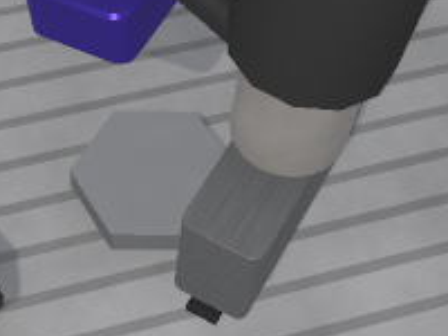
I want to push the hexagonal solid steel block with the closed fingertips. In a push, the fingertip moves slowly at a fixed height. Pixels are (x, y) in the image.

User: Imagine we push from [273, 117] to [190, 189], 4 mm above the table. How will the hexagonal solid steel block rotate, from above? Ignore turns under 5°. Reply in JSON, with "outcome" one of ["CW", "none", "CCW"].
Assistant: {"outcome": "CW"}
